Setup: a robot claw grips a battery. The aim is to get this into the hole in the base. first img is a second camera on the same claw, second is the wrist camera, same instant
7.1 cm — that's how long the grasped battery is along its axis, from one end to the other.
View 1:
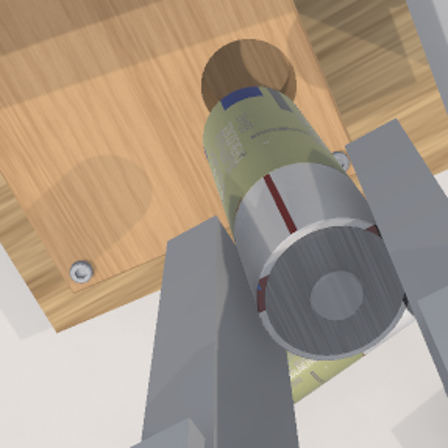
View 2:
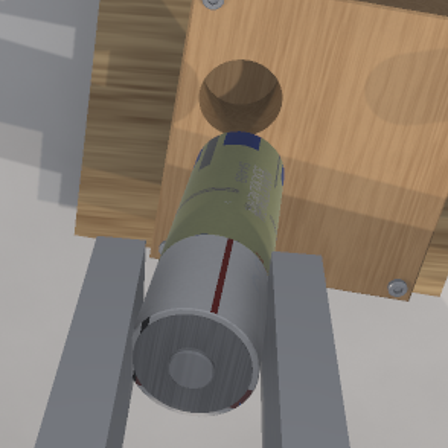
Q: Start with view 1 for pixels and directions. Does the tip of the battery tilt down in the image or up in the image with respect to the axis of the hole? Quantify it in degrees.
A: down, 1 deg
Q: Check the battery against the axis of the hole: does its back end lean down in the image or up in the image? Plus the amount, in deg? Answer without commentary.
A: up, 1 deg
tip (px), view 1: (254, 136)
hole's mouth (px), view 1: (249, 86)
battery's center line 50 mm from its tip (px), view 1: (304, 233)
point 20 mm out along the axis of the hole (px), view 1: (252, 109)
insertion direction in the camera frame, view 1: [-0.07, -0.39, 0.92]
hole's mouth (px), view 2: (240, 98)
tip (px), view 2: (239, 172)
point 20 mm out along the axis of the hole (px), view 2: (240, 129)
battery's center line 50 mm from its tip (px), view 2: (209, 292)
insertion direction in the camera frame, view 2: [0.07, -0.46, 0.88]
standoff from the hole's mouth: 42 mm
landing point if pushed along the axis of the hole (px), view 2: (240, 100)
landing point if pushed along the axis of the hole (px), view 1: (247, 84)
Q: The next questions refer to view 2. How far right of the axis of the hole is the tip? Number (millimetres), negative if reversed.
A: 0
